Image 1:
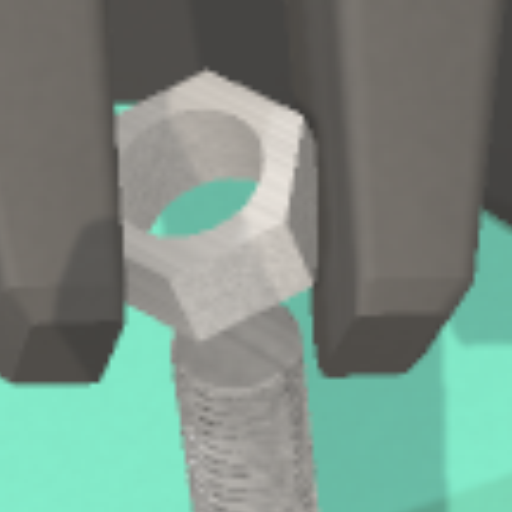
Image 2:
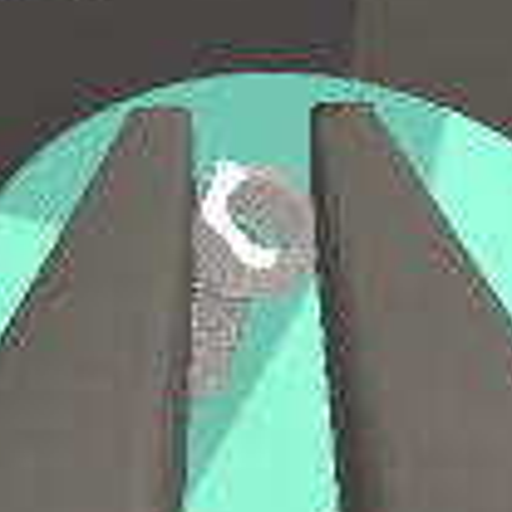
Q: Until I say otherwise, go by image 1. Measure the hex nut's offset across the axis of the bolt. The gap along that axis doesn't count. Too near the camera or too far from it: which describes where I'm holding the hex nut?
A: Too far from it.

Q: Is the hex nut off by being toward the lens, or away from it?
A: Away from the lens, 2.7 mm.

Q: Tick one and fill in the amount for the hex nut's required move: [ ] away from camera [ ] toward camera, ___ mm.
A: Toward camera, 2.7 mm

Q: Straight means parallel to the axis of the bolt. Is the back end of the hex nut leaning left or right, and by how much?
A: Left, 11°
